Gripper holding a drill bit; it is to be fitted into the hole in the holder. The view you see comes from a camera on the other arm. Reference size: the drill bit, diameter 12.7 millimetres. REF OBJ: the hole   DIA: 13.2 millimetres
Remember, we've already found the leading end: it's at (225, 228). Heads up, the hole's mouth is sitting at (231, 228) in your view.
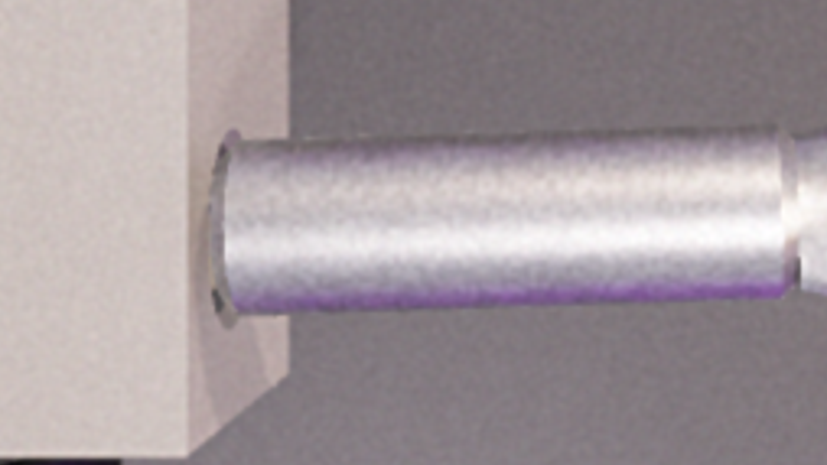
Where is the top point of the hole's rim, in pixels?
(233, 142)

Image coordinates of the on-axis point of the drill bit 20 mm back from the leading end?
(505, 219)

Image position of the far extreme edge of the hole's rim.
(250, 228)

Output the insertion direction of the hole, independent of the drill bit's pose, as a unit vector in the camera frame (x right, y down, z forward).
[-1.00, 0.00, 0.00]

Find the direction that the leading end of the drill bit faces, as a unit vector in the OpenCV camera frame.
[-1.00, 0.03, -0.02]

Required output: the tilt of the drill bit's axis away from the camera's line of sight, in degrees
78

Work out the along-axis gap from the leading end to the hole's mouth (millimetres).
1.9

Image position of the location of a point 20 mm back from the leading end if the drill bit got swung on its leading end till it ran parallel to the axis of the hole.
(505, 228)

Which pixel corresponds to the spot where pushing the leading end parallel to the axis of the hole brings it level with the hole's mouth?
(197, 228)

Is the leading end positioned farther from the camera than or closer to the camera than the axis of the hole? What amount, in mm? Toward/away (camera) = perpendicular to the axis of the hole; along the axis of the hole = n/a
10.7 mm closer

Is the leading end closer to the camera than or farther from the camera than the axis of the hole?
Closer

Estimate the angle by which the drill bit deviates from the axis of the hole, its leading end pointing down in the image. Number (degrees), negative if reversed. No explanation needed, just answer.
2

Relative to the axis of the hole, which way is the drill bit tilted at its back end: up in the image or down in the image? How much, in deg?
2 degrees up

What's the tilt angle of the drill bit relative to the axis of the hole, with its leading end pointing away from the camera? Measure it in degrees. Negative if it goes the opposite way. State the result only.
-1
